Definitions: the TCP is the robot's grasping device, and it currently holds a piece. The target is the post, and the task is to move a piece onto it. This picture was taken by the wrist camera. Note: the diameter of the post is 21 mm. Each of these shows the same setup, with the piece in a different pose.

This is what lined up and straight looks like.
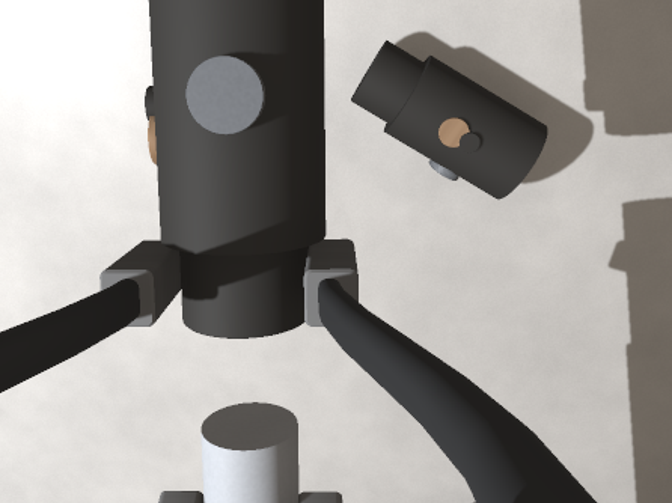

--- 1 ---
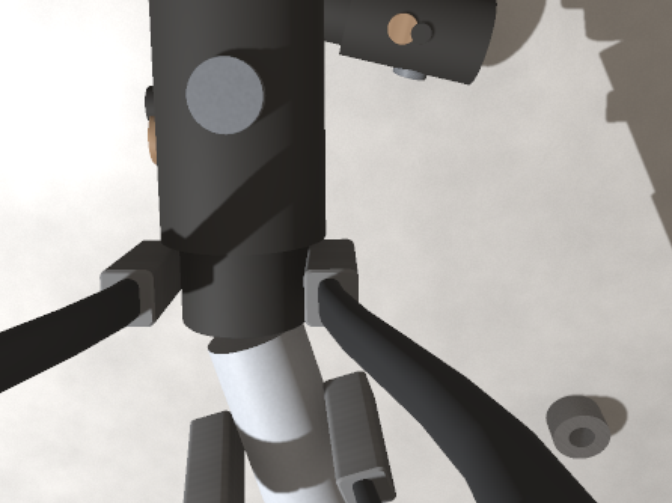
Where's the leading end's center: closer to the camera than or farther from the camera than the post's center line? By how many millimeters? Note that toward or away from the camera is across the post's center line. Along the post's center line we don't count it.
closer, 1.7 mm
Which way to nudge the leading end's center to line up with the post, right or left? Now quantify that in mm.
right, 0.5 mm
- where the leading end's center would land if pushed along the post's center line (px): (252, 333)
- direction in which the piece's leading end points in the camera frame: [0.01, 0.99, 0.16]
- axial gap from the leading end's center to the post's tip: 4.1 mm

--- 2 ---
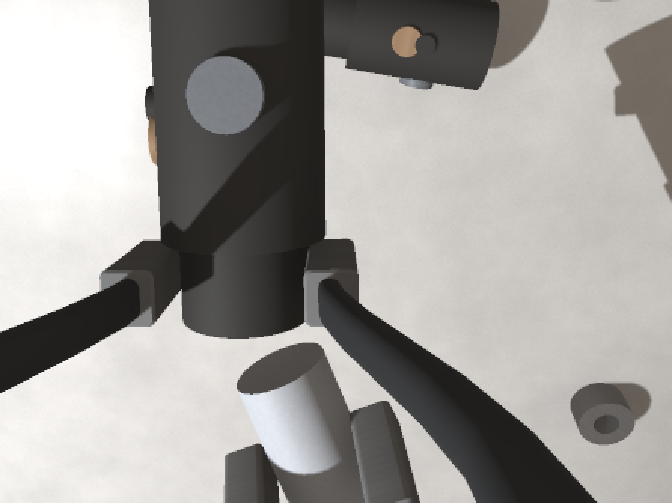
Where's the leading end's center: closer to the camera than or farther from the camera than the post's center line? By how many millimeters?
closer, 5.3 mm
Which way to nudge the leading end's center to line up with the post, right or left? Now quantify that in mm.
right, 2.2 mm
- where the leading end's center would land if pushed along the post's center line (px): (274, 379)
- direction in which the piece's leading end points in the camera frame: [0.01, 0.99, 0.16]
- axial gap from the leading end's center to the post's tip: 15.5 mm

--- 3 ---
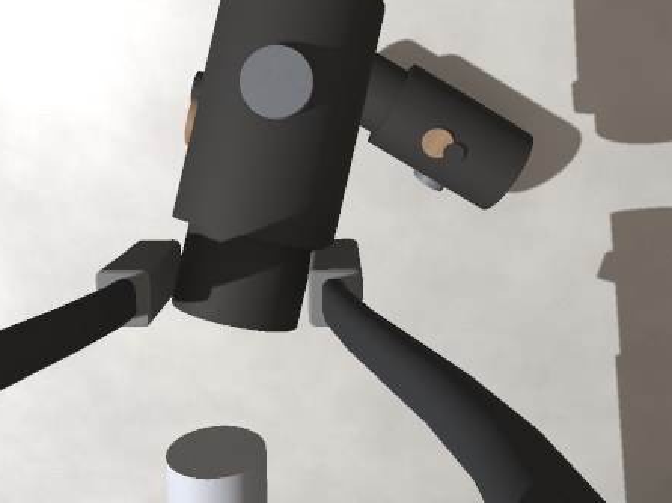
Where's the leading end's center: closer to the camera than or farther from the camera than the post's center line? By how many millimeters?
farther, 2.1 mm
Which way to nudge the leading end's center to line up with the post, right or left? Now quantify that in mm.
left, 4.8 mm
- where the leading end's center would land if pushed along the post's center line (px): (238, 443)
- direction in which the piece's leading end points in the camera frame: [-0.22, 0.98, -0.01]
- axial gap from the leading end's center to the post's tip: 29.0 mm

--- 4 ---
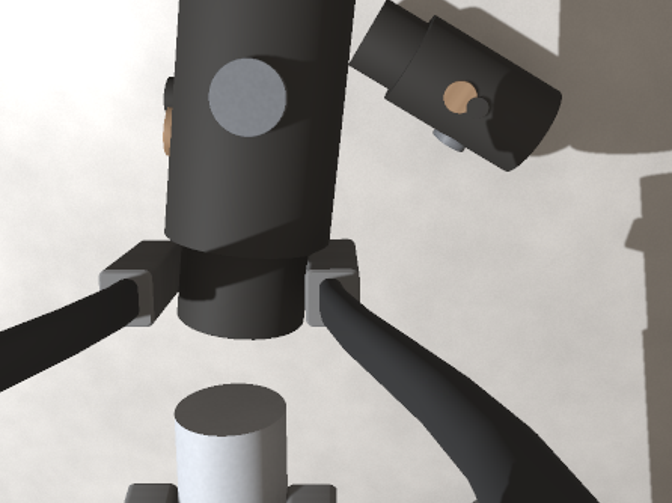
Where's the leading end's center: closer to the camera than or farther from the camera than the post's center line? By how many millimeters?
farther, 16.6 mm
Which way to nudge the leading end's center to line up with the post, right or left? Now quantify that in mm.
left, 2.6 mm
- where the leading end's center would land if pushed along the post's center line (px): (242, 370)
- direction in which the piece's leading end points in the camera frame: [-0.10, 0.98, 0.17]
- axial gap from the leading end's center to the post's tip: 12.3 mm

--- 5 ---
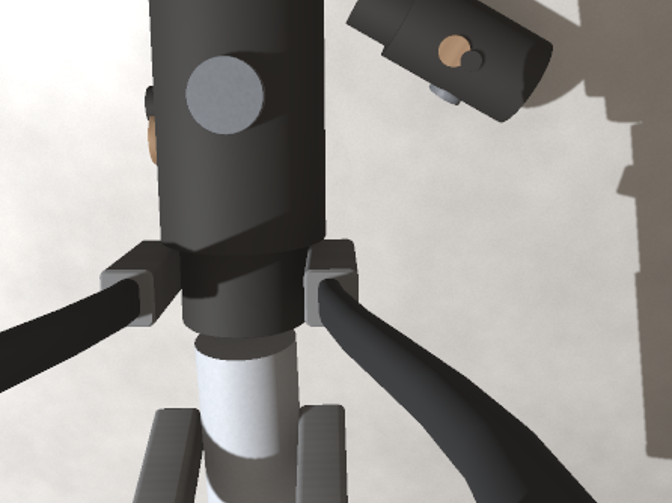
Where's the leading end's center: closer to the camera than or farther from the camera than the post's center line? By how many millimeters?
farther, 3.3 mm
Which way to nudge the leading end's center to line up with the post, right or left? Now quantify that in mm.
left, 0.5 mm
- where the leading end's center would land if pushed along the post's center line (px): (247, 331)
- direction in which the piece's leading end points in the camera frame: [0.01, 0.99, 0.16]
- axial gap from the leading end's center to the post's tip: 3.5 mm

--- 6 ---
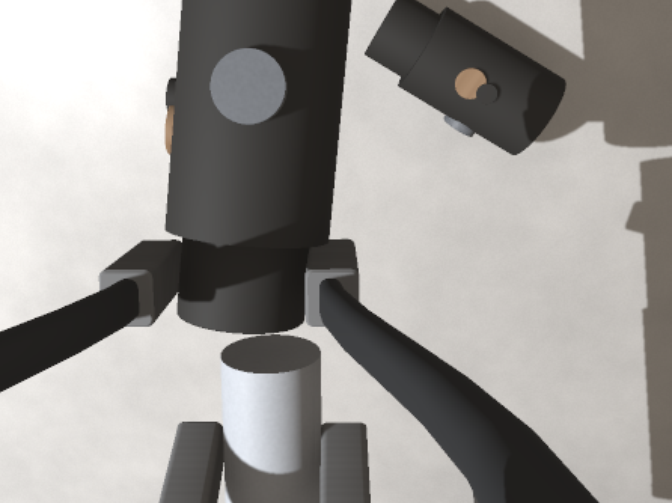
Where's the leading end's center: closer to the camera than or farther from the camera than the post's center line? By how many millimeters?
farther, 1.9 mm
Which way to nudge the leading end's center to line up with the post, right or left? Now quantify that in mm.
right, 6.0 mm
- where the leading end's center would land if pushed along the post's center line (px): (242, 350)
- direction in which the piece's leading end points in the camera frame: [-0.09, 0.99, 0.08]
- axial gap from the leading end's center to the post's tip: 7.7 mm

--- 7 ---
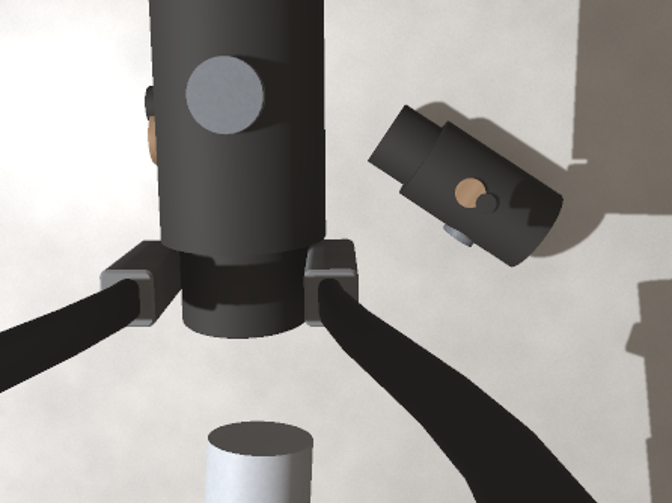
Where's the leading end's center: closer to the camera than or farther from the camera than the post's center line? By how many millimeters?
farther, 7.3 mm
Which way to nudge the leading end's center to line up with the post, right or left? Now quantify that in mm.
right, 4.1 mm
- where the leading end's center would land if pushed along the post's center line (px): (241, 425)
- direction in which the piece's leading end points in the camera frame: [0.01, 0.99, 0.16]
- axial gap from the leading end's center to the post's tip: 23.0 mm
